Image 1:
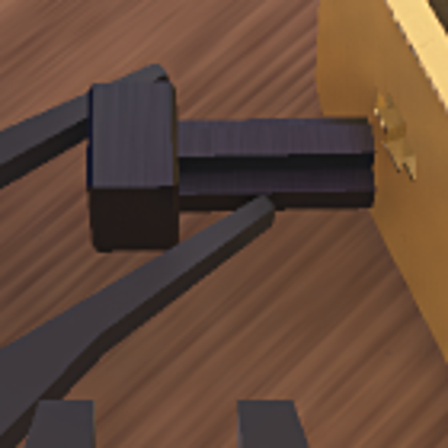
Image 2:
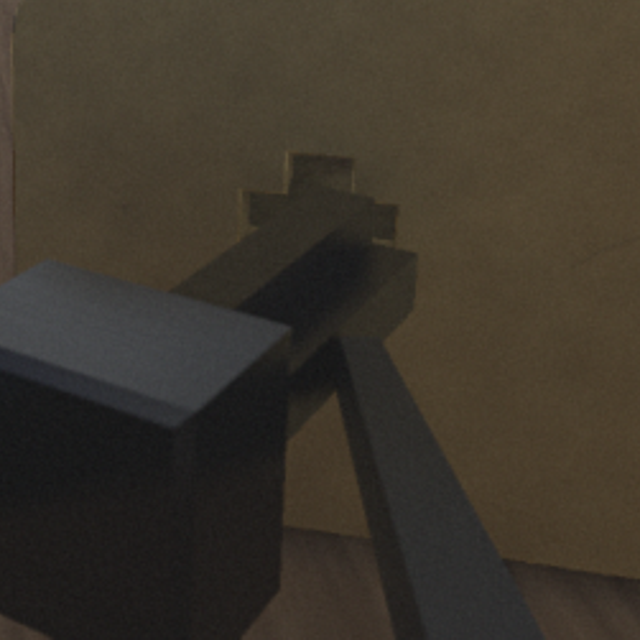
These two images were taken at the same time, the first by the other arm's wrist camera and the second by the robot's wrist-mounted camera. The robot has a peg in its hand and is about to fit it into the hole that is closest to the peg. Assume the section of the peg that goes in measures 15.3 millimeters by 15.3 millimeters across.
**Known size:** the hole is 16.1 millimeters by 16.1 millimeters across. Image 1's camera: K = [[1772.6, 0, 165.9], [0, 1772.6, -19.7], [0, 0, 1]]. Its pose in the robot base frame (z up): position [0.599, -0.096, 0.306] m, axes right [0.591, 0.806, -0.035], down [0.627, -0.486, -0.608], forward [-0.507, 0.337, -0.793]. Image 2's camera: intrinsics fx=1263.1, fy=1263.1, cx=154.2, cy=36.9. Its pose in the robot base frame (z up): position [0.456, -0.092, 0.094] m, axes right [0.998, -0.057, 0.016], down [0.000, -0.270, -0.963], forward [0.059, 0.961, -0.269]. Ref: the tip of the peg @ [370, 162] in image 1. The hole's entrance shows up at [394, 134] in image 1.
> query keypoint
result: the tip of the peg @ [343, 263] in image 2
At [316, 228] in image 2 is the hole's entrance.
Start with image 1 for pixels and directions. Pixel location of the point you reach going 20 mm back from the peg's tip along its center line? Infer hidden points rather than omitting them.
[256, 164]
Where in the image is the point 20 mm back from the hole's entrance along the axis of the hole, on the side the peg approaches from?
[290, 170]
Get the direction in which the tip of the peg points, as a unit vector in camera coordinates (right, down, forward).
[1.00, -0.02, 0.00]
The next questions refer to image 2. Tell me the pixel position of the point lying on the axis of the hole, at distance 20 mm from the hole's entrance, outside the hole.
[295, 318]
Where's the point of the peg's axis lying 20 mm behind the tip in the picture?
[249, 343]
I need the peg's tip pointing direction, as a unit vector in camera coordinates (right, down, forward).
[0.53, -0.20, 0.83]
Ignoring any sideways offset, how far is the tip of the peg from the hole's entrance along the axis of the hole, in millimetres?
6.2 mm
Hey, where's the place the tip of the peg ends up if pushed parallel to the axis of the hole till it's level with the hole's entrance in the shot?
[347, 238]
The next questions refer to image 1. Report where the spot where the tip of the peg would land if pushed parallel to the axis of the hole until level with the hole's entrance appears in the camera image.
[402, 151]
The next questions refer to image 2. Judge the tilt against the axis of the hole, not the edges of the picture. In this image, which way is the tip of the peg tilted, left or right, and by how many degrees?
Right, 19 degrees
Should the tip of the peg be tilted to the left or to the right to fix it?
The tip should be tilted to the left.
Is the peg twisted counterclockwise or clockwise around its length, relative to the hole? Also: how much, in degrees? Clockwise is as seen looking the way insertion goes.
1° counterclockwise
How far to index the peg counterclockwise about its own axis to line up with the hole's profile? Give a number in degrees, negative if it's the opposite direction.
-1
